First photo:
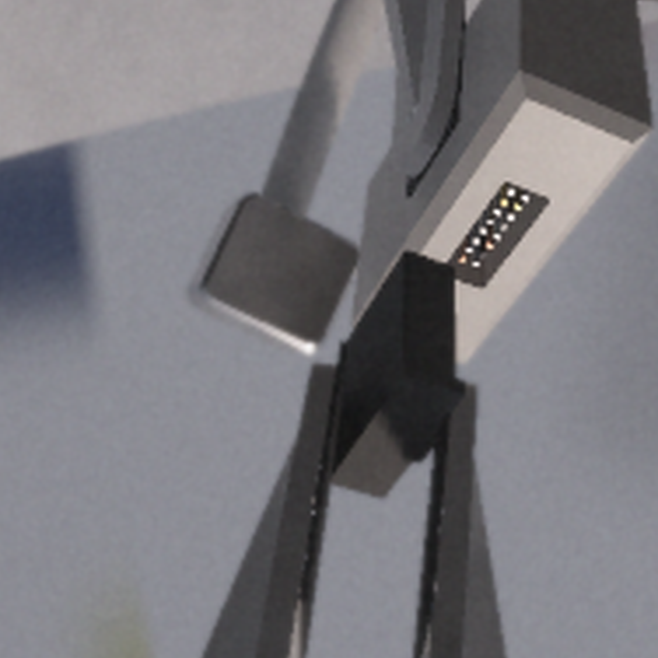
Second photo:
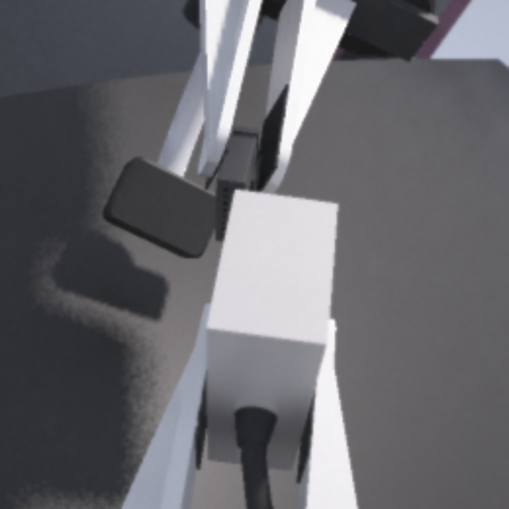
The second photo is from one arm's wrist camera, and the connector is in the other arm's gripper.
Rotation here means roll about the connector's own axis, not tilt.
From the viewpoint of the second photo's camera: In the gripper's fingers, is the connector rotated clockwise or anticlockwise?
anticlockwise
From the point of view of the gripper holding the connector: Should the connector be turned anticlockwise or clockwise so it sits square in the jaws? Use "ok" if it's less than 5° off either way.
anticlockwise
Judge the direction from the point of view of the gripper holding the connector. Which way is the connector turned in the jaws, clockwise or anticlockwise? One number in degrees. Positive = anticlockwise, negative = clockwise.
-20
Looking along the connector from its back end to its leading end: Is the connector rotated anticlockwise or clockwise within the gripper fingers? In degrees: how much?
20° clockwise
